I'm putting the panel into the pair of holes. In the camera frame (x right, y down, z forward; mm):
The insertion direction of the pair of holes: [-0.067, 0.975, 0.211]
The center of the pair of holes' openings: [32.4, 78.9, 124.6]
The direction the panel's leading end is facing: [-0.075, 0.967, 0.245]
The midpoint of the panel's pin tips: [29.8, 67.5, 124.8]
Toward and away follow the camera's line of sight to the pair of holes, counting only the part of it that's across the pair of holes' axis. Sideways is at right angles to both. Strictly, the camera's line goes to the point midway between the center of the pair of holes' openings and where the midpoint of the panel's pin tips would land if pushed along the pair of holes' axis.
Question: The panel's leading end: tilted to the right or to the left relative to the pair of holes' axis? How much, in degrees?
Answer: 1 degree left

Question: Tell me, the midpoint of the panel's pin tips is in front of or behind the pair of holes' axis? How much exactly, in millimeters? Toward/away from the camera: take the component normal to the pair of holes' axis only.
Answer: 1.3 mm behind

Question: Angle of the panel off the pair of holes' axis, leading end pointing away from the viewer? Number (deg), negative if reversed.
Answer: +2

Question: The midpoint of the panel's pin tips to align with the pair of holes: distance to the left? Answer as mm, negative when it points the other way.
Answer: -4.1
